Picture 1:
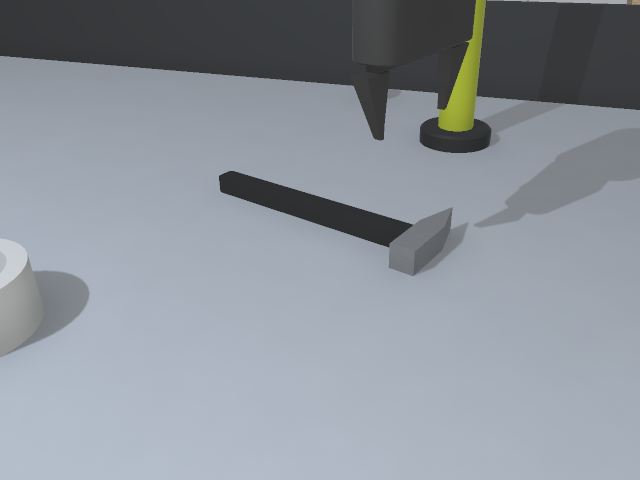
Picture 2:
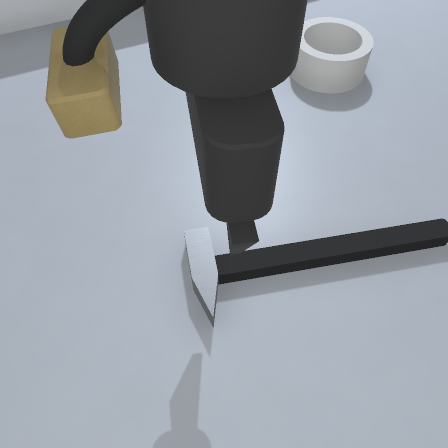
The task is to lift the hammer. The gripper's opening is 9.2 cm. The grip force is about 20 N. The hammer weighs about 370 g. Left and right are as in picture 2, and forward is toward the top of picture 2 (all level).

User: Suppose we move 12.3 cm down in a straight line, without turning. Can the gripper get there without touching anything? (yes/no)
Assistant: no
